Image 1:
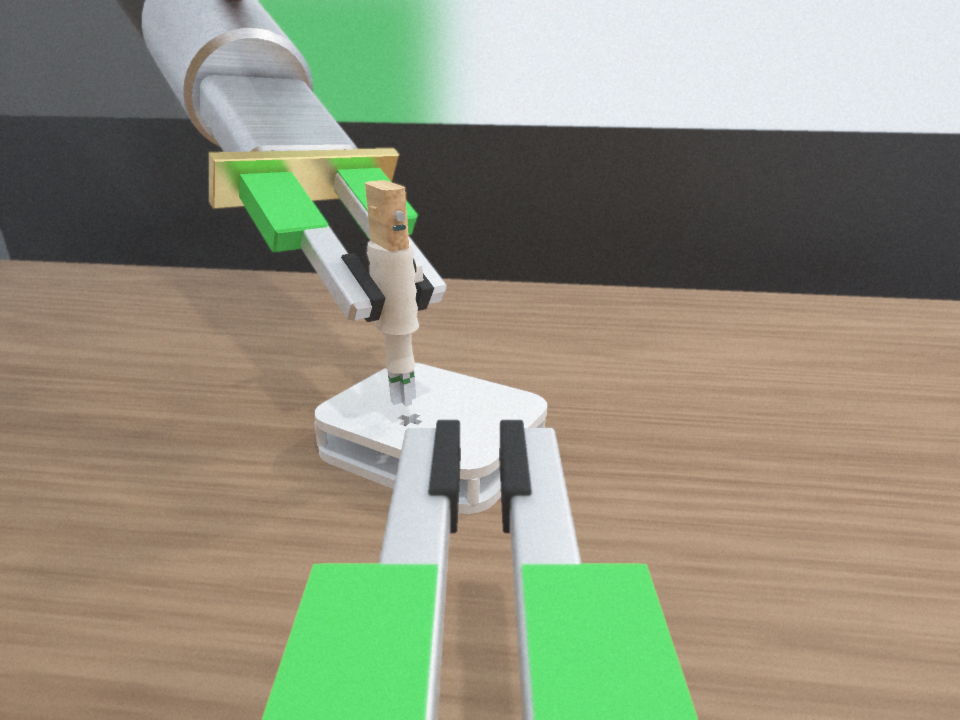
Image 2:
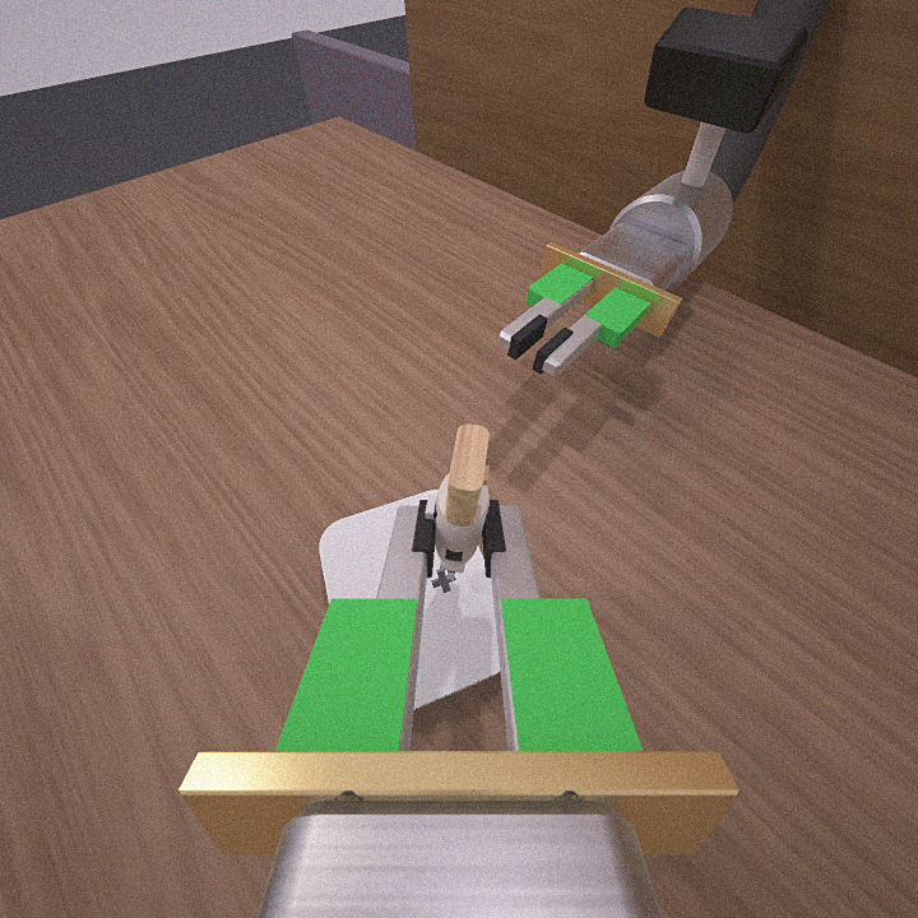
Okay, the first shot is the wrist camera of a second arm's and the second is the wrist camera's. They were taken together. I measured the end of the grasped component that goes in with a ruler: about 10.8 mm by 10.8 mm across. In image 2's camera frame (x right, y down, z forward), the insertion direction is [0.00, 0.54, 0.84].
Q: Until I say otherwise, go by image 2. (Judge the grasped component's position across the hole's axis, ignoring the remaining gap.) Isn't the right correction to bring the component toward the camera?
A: Yes

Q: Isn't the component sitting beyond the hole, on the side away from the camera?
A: Yes

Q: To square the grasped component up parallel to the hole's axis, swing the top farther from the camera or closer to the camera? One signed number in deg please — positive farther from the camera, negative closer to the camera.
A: -1.1

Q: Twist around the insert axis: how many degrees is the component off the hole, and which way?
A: 28.8°, clockwise

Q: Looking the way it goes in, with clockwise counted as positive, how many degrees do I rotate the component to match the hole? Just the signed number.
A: -28.8

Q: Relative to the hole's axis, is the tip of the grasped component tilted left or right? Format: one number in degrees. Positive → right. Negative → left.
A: -3.7

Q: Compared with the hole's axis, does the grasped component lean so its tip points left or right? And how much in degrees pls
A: 3.7° left
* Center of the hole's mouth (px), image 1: (409, 419)
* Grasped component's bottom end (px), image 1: (403, 400)
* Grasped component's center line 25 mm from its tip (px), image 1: (399, 349)
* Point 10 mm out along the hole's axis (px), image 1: (409, 400)
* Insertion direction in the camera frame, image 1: [-0.02, 0.92, 0.40]
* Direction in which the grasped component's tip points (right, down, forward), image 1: [0.02, 0.89, 0.45]
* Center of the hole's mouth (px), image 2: (443, 580)
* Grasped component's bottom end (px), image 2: (452, 568)
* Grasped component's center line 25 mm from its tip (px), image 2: (455, 548)
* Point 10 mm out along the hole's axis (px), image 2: (443, 574)
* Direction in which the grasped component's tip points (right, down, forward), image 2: [-0.07, 0.56, 0.83]
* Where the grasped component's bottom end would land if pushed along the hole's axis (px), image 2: (452, 575)
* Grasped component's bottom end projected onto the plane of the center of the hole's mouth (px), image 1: (404, 424)

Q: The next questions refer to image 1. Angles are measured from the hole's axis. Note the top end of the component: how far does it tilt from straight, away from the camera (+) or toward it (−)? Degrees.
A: -3.1°

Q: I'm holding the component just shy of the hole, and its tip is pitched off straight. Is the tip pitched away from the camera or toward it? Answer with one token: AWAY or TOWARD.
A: AWAY
